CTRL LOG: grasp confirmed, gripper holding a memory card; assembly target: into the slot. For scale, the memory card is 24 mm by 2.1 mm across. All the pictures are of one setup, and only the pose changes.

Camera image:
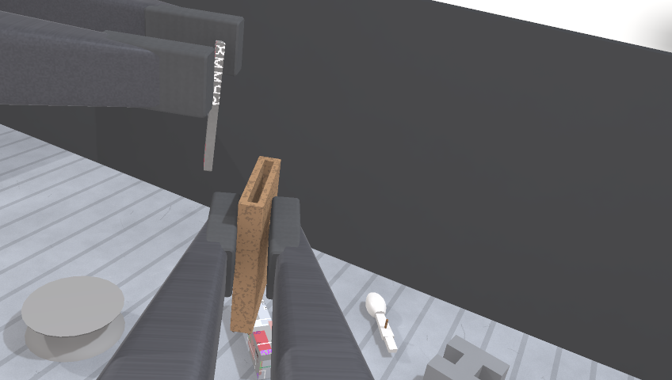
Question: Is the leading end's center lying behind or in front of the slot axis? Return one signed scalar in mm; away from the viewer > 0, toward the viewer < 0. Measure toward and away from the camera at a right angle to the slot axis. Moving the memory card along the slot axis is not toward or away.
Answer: 2.7

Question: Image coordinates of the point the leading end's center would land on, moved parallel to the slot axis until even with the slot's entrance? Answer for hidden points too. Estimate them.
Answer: [207, 171]

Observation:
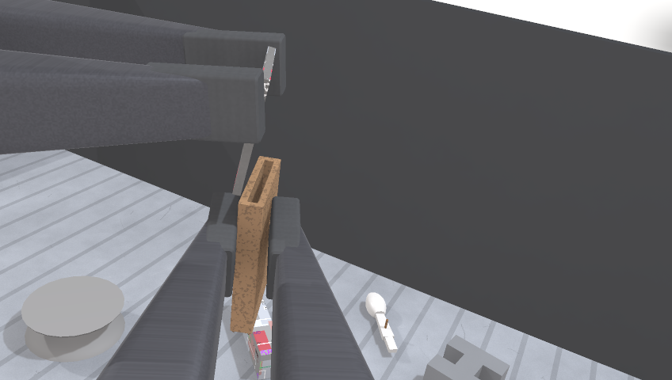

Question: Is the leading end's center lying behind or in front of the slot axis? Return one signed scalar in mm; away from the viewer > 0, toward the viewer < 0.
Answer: -1.7

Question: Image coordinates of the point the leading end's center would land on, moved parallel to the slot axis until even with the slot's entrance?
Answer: [240, 181]
